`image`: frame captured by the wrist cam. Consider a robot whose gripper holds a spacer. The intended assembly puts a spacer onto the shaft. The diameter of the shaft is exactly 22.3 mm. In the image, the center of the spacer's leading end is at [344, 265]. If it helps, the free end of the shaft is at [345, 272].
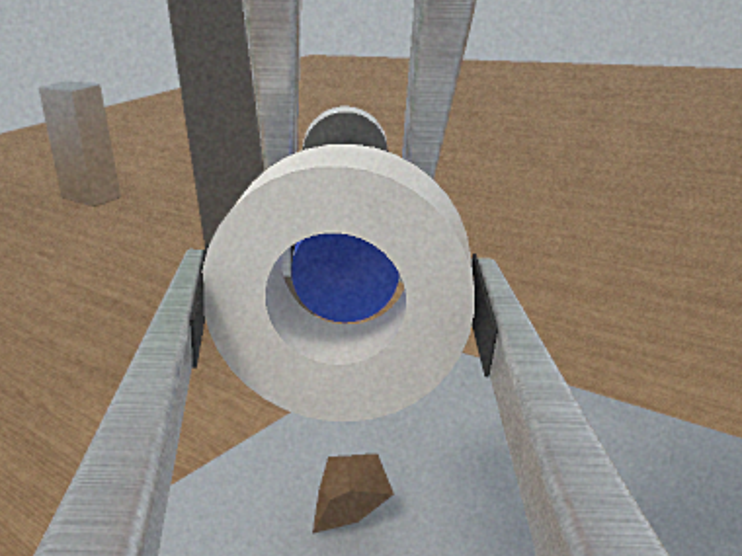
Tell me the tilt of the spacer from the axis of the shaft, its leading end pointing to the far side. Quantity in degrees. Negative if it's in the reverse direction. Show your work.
Leading end at [344, 265]
10 mm back along its center line: [339, 283]
If it were straight, that would be at [344, 282]
The difference has a component of 1.2 px to the far side
At about 5.05 px/mm, that's 1.2 / 5.05 = 0.2 mm
Its tail end leans asin(0.2 / 10) = 1° that way, so its leading end points to the near side
So: -1

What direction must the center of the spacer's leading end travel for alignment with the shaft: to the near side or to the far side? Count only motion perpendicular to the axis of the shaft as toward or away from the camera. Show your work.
Leading end at [344, 265], shaft at [345, 272]
Gap along the axis ≈ 7.8 mm
Pushed straight on, it lands at [344, 253]
Its miss has a component of 18.6 px to the near side
Scale that way ≈ 4.6 px/mm
Offset = 18.6 / 4.6 = 4.0 mm
So: Far side

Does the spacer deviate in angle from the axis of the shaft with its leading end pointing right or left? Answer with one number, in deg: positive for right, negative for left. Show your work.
Leading end at [344, 265]
10 mm back along its center line: [339, 283]
If it were straight, that would be at [344, 282]
The difference has a component of 5.2 px left
At about 5.37 px/mm, that's 5.2 / 5.37 = 1.0 mm
Its tail end leans asin(1.0 / 10) = 6° that way, so its leading end points right
So: 6

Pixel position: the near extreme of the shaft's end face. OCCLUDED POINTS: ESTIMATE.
[345, 220]

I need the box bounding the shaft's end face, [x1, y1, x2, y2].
[291, 220, 399, 322]

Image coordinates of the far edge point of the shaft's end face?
[345, 322]

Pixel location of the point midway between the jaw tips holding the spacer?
[339, 272]

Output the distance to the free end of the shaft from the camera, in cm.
18.4 cm

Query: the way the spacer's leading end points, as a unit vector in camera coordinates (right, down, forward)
[0.15, -0.33, 0.93]

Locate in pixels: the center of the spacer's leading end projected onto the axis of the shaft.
[345, 285]
